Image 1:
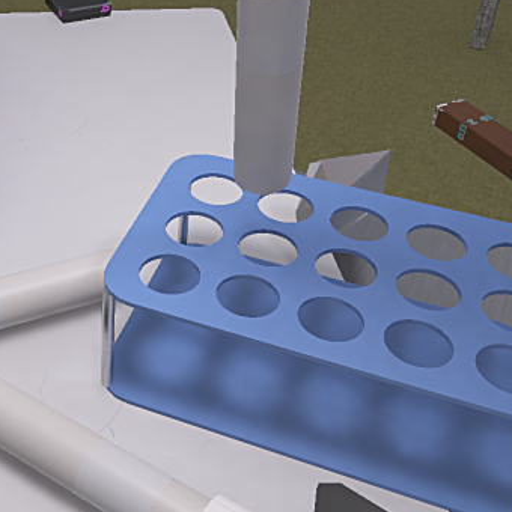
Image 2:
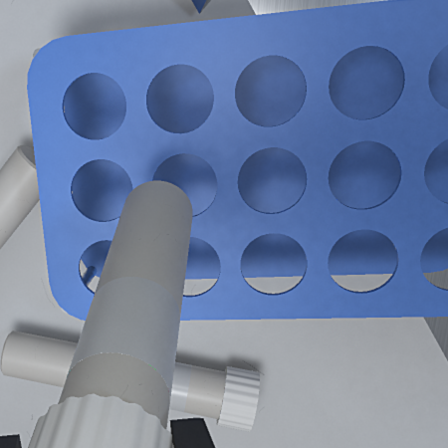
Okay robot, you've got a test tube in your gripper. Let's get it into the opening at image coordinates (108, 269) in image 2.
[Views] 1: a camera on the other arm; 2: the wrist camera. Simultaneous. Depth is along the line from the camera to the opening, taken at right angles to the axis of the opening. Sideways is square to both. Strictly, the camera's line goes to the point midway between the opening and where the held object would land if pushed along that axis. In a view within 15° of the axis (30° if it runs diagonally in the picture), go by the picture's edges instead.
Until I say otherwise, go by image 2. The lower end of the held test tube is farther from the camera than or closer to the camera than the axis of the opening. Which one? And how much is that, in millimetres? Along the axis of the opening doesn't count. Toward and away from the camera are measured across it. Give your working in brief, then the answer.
Image 2: tip at (158, 211), opening at (108, 269)
Image 1: tip at (262, 174), opening at (169, 273)
Let g be the gap along the axis, d the offset away from image 2's camera, and s the offset to the right in image 2
s ≈ 4.9 mm
In image 2 it looks -24.1 mm out along the axis: 0.34 g + 0.94 d - 0.03 s = -24.1
In image 1 it looks 40.0 mm out along the axis: 0.76 g - 0.42 d - 0.5 s = 40.0
Solving: g = 34.8 mm, d = -38.1 mm
So: Closer, 38.1 mm
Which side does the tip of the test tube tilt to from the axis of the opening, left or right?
Left
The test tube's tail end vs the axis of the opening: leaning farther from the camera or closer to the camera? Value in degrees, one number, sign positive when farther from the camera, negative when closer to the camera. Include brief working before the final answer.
Tip at (158, 211)
50 mm back along its center line: (139, 295)
If it were straight, that would be at (136, 252)
The difference has a component of 37.9 px farther from the camera
At about 3.76 px/mm, that's 37.9 / 3.76 = 10.1 mm
Its tail end leans asin(10.1 / 50) = 12° that way, so its tip points closer to the camera
So: 12
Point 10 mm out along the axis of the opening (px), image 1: (171, 253)
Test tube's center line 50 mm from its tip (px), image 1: (268, 74)
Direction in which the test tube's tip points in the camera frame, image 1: [0.10, 0.68, 0.73]
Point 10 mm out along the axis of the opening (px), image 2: (103, 277)
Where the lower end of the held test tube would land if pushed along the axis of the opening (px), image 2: (168, 192)
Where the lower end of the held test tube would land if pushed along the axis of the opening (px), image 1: (252, 246)
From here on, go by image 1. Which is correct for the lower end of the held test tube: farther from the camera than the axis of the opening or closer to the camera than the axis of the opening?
Farther
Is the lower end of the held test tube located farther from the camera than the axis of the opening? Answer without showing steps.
Yes
